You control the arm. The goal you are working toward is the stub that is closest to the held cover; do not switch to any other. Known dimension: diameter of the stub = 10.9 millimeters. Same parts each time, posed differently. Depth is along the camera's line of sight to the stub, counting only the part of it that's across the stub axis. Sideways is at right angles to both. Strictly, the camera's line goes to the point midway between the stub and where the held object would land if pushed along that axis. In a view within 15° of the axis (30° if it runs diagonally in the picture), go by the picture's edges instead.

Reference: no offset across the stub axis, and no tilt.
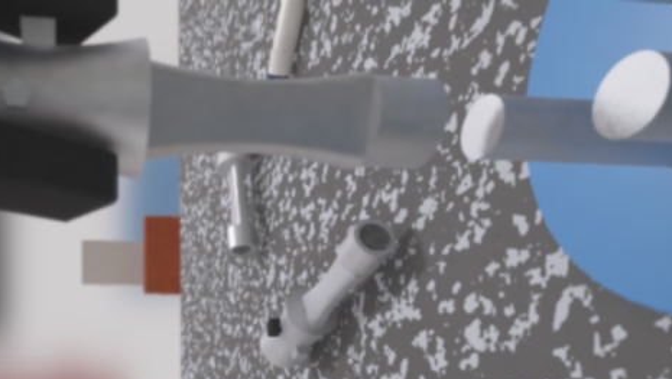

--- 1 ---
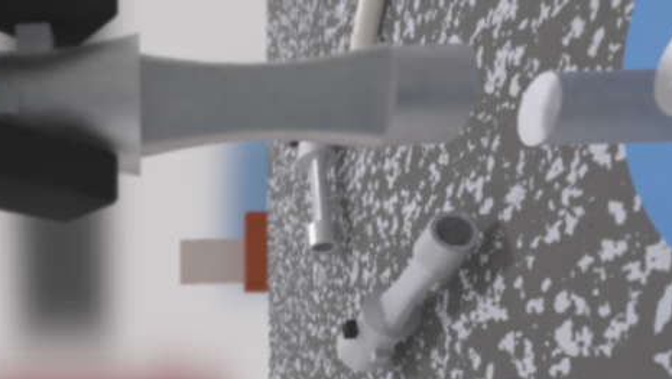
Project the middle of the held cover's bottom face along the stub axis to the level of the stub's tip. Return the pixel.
[537, 92]
